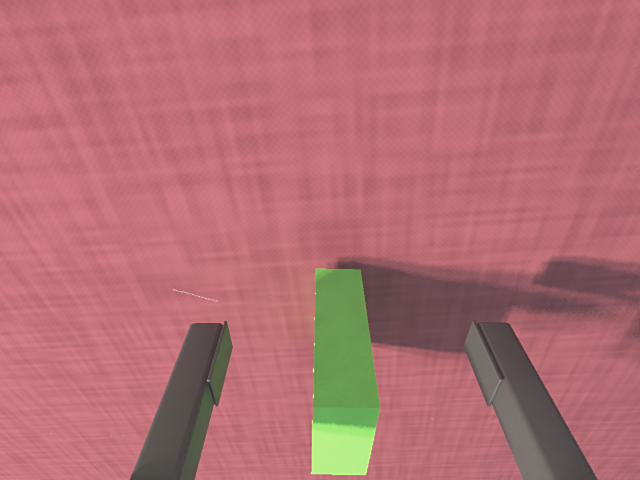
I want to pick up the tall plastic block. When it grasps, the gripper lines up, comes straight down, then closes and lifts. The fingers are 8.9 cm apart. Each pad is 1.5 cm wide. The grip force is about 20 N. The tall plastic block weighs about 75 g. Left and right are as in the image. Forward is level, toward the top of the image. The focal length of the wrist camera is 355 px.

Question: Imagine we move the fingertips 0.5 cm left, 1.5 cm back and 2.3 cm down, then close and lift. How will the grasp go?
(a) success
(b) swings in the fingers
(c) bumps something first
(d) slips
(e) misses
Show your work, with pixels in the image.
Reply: Open fingertips: (235, 315) and (431, 315)
Their height above the table: 2.6 cm
Way in: clear.
The fingers overlap it by 4.7 cm from their tips.
Width at the pads: 2.2 cm
Once gripped, the pads press on it head-on.
Weight: about 75 g
Center of mass: (338, 362), 2.2 cm horizontally from the middle of where it's gripped
The pads can hold that.
Answer: a
